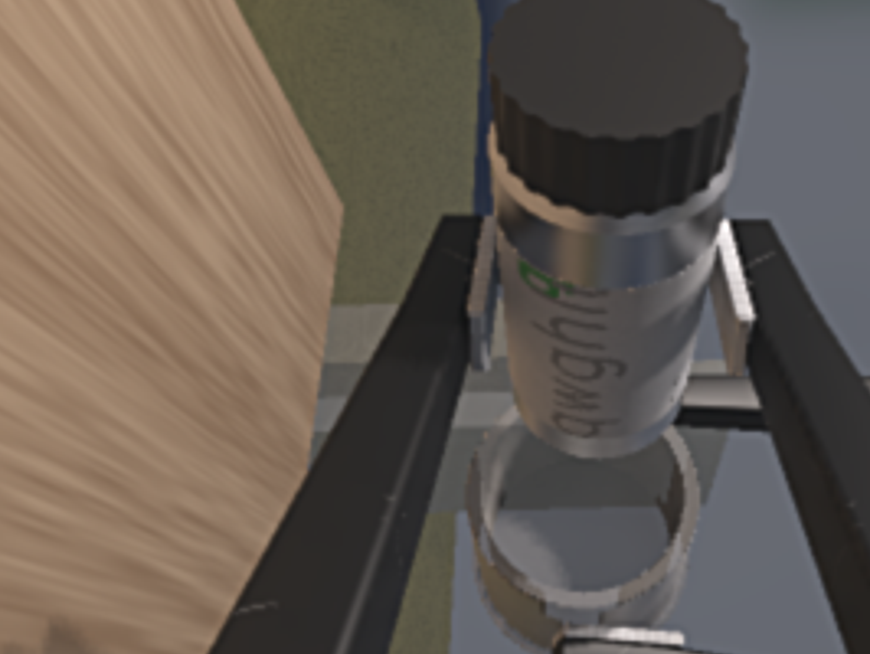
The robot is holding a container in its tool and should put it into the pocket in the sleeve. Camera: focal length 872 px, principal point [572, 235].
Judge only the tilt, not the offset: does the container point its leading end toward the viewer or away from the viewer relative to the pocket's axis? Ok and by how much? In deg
0.0 degrees
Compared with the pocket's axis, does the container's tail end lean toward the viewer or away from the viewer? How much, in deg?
0.0 degrees
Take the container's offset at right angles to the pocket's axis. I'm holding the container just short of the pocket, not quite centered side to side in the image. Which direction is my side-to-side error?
Rightward.
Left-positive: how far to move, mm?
1.5 mm
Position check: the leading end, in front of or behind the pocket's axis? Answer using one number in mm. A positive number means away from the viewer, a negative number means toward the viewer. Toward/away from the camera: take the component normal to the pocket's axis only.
+9.1
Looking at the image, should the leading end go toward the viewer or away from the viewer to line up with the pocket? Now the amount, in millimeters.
toward, 9.1 mm
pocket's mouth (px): [582, 487]
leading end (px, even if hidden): [597, 383]
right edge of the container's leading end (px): [671, 387]
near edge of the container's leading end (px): [593, 452]
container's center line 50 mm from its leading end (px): [609, 190]
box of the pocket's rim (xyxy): [480, 396, 684, 591]
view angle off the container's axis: 29.4 degrees
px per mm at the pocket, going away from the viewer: 5.1
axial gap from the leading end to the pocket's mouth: 23.4 mm
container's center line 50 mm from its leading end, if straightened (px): [609, 190]
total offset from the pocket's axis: 9.2 mm
